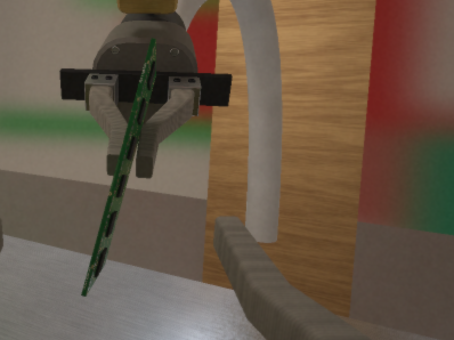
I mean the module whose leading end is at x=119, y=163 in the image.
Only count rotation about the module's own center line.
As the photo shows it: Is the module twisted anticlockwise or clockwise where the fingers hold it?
clockwise
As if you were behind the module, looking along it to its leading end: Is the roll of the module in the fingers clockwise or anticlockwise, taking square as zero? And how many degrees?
anticlockwise, 12°
